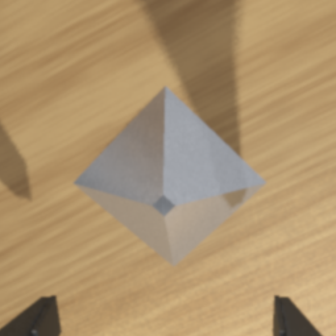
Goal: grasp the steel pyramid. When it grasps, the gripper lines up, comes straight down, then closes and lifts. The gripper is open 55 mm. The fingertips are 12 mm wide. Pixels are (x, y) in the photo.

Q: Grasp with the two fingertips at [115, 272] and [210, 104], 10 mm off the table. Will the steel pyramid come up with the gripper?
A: No
